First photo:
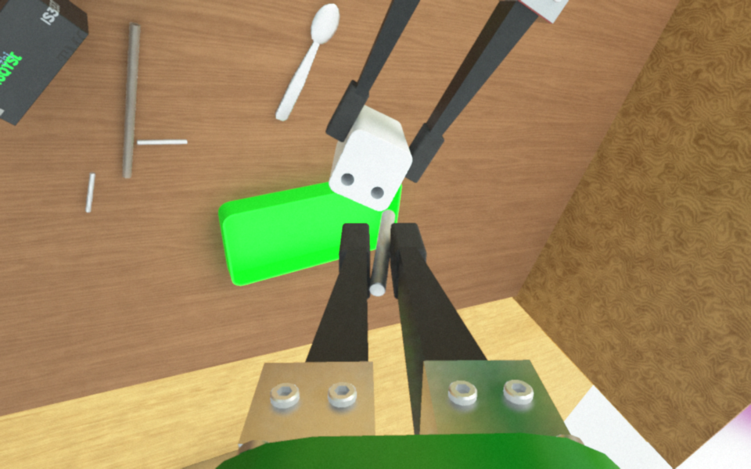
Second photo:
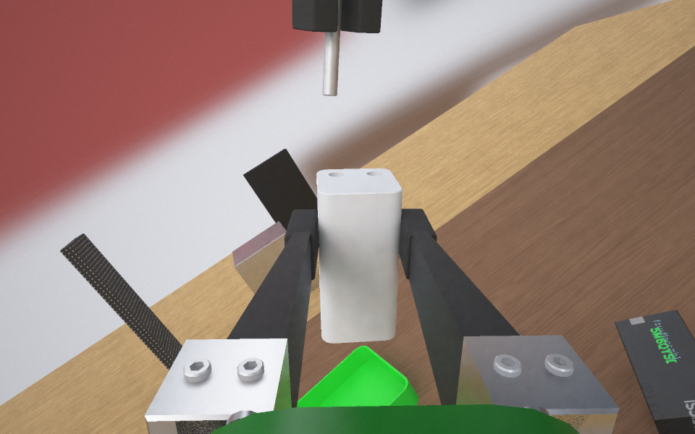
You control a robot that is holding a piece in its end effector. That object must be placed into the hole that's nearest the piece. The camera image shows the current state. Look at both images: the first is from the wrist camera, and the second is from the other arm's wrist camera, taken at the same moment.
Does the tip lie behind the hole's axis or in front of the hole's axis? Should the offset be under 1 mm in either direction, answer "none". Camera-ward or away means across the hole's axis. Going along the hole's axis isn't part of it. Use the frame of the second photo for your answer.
in front
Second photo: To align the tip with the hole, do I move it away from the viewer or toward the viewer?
away
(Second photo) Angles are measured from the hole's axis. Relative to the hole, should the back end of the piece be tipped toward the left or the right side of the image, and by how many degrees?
Toward the left side, 4 degrees
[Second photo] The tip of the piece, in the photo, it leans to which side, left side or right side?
left
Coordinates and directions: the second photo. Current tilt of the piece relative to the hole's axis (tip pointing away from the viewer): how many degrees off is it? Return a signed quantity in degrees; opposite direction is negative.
-8
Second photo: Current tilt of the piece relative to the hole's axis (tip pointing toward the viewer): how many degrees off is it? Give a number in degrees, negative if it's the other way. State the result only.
8
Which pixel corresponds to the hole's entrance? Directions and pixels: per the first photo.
[377, 192]
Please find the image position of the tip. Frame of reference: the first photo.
[388, 215]
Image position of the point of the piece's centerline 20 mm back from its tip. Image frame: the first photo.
[384, 243]
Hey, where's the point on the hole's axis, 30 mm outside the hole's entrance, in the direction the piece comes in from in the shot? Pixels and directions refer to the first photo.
[379, 221]
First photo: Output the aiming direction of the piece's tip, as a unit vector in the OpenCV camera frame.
[0.09, -0.50, 0.86]
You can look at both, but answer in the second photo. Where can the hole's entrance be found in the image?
[336, 174]
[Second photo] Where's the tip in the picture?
[329, 95]
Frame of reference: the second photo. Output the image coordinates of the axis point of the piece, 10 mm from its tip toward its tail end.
[331, 64]
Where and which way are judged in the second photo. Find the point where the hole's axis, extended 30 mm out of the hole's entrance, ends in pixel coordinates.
[335, 90]
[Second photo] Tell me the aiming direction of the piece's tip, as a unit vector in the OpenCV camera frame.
[-0.06, 0.97, 0.23]
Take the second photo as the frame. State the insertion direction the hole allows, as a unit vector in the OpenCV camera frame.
[0.00, 0.93, 0.36]
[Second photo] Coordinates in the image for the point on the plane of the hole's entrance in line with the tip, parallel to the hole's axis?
[330, 177]
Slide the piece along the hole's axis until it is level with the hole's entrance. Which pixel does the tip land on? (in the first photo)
[385, 188]
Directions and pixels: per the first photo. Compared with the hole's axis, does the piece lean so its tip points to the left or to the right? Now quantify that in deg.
7 degrees right
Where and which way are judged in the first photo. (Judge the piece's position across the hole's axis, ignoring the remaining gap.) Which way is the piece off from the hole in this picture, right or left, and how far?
Right, 3.6 mm
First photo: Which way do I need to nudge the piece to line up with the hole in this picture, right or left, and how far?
Left, 3.6 mm
